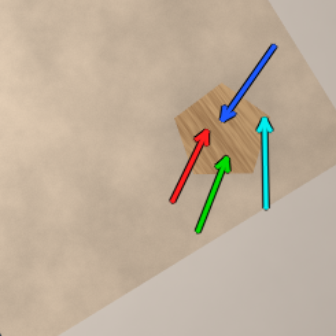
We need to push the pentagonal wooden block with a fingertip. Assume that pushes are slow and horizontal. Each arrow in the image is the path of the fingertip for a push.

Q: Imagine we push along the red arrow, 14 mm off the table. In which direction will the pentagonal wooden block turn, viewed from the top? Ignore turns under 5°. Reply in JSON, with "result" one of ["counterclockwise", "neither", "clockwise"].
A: {"result": "clockwise"}
